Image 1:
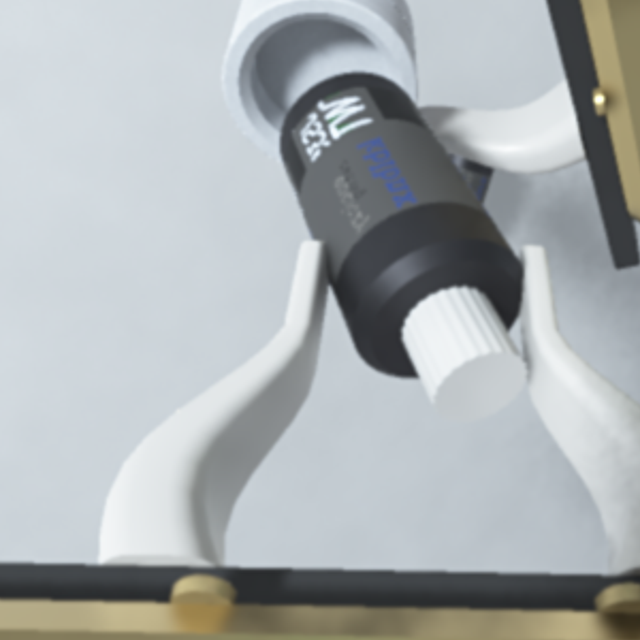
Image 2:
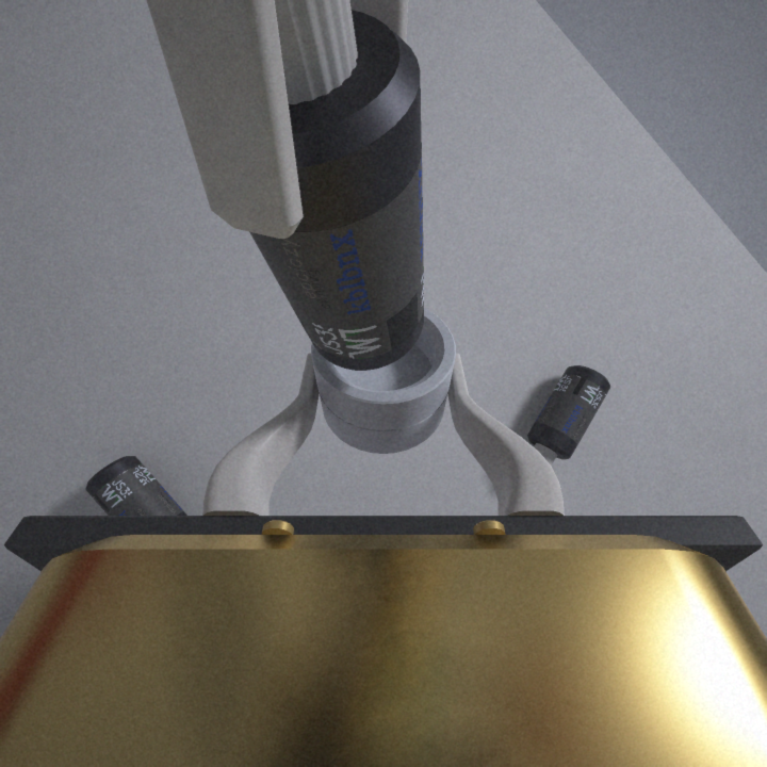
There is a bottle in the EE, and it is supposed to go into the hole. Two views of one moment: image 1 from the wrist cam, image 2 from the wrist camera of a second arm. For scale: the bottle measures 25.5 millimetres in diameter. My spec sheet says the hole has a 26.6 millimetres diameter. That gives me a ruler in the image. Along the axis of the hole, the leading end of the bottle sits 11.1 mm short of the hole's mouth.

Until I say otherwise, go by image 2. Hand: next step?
Swing the bottle's back end 6° right and 16° away from the camera, pivoting on its leading end. Shift the bottle 4 mm right and 4 mm away from the camera. Then slide it straight in.
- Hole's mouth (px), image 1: (321, 92)
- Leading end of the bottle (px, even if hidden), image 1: (347, 133)
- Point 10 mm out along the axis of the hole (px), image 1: (318, 120)
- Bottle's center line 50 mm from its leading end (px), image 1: (445, 320)
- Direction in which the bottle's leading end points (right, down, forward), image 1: [-0.33, -0.65, 0.68]
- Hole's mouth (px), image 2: (383, 344)
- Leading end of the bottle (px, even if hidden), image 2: (366, 322)
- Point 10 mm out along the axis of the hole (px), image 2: (383, 313)
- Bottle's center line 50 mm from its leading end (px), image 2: (298, 70)
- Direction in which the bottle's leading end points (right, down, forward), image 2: [0.10, 0.39, 0.92]
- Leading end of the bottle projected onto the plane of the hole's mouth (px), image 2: (368, 356)
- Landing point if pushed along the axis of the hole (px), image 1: (349, 101)

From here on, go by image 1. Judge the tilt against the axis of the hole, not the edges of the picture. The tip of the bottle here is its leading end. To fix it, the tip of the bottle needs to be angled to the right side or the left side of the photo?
It needs to be angled to the right side.
